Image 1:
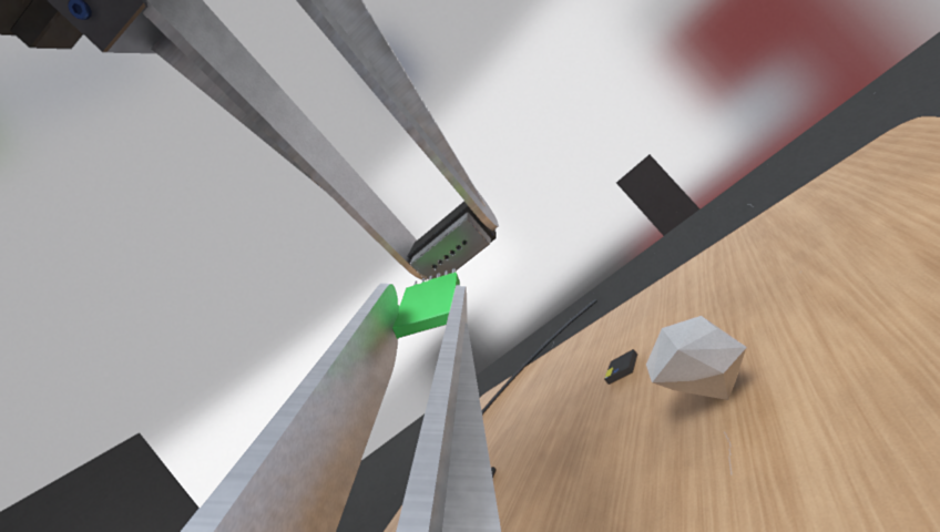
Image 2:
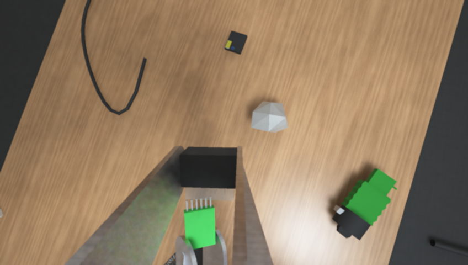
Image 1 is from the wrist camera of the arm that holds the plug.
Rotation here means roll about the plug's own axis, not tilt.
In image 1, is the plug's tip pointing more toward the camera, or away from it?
Away

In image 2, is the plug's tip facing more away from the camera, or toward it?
Toward

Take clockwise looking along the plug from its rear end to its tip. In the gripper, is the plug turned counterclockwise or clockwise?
Counterclockwise
